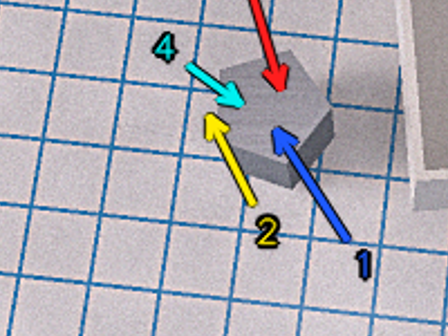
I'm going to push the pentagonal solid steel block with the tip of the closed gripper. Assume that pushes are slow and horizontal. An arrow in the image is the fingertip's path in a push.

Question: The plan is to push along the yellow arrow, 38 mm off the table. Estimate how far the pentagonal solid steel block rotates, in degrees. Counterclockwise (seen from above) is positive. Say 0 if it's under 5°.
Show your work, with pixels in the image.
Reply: The push goes from (252, 203) to (209, 117).
In the image, it goes mostly up.
The center of mass is at (272, 121). Projected to the push's height, it's at (269, 109).
The push's line passes left of the center of mass.
Pushing up, left of the center of mass, turns it clockwise.
Answer: -34
